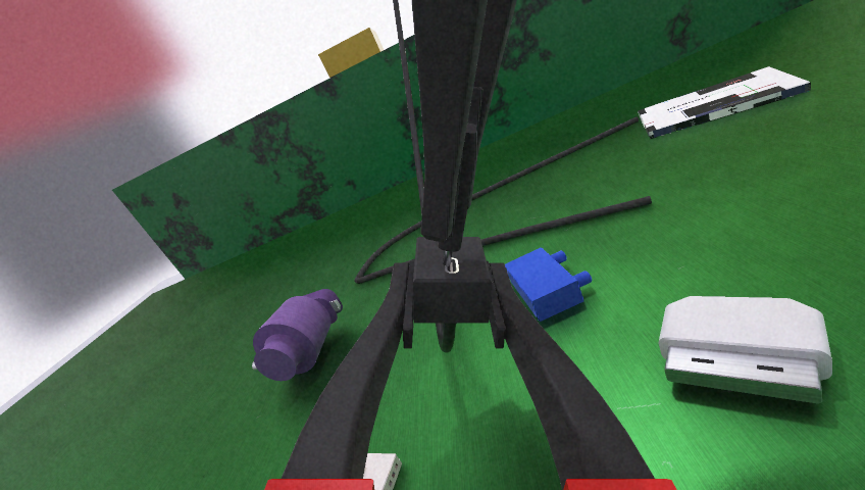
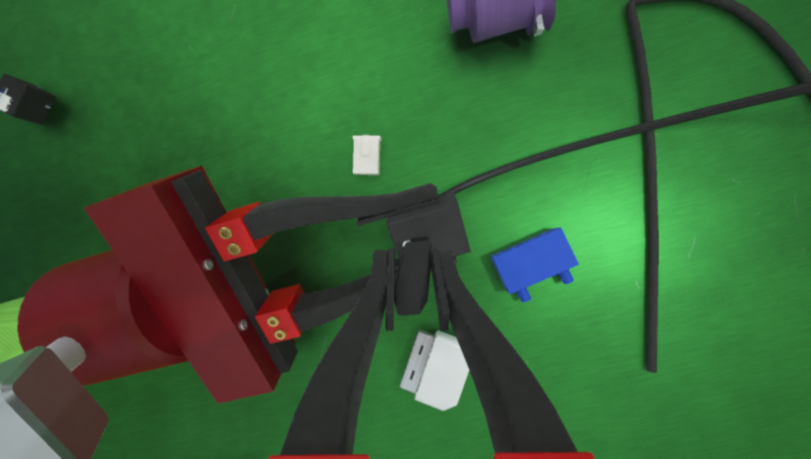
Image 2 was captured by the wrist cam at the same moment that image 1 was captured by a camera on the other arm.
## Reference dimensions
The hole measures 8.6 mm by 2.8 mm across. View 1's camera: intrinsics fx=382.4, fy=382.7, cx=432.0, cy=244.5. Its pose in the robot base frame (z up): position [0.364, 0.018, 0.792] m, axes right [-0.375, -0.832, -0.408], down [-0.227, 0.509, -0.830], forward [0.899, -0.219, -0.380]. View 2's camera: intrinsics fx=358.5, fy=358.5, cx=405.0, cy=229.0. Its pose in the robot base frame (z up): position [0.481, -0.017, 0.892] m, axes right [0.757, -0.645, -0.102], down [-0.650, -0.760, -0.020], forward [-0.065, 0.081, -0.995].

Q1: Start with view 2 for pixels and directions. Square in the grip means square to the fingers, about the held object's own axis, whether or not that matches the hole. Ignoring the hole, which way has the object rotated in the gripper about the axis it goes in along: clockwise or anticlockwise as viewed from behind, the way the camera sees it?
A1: anticlockwise

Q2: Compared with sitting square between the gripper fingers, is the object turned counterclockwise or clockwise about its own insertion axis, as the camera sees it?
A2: Counterclockwise

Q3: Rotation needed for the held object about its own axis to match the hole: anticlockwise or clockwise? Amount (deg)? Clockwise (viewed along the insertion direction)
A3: 6° anticlockwise

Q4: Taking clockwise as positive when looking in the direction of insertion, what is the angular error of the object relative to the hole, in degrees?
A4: 6°

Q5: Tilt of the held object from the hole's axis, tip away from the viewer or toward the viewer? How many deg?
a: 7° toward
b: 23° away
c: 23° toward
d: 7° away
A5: a

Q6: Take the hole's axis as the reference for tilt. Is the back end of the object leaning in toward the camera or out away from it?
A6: away

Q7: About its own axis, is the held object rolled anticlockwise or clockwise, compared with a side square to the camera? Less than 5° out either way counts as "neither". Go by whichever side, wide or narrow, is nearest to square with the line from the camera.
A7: anticlockwise

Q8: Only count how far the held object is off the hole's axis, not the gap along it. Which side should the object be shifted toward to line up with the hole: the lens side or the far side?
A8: the far side

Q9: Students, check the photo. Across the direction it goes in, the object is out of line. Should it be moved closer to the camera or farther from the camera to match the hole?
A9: Farther

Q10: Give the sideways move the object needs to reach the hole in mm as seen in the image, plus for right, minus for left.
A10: -2.4 mm

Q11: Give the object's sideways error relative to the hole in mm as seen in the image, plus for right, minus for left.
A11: +2.4 mm

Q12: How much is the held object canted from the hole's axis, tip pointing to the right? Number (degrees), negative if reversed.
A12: +7
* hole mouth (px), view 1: (451, 265)
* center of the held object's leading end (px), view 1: (447, 259)
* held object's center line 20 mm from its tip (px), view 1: (455, 205)
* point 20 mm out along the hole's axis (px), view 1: (453, 206)
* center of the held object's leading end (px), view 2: (419, 239)
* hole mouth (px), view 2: (414, 243)
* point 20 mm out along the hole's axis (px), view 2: (415, 265)
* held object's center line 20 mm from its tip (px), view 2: (415, 267)
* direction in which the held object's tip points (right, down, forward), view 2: [0.12, -0.50, 0.86]
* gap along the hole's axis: 0.7 mm
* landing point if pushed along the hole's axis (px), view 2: (419, 238)
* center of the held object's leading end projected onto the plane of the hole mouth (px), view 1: (447, 261)
